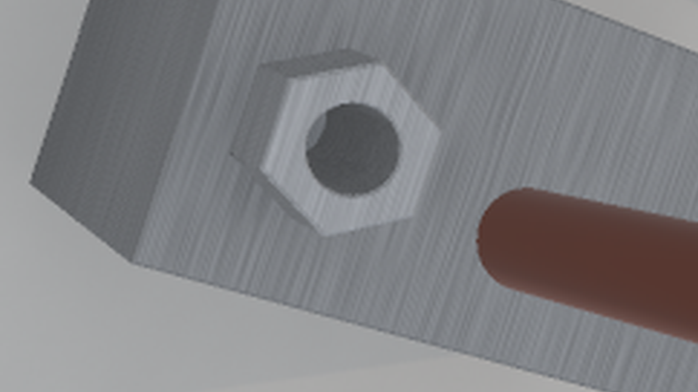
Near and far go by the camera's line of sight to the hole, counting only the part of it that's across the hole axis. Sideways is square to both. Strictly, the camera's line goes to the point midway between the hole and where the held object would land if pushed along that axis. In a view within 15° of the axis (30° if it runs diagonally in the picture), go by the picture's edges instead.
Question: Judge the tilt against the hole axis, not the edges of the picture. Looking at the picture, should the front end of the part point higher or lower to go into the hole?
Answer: higher
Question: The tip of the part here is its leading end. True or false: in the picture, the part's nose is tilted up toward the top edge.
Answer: False
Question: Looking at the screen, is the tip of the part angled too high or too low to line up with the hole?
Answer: Too low
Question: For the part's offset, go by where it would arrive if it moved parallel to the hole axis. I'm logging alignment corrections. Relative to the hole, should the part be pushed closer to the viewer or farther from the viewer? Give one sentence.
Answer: It should be pushed closer to the viewer.
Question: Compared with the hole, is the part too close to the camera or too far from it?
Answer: Too far
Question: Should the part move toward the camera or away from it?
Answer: toward
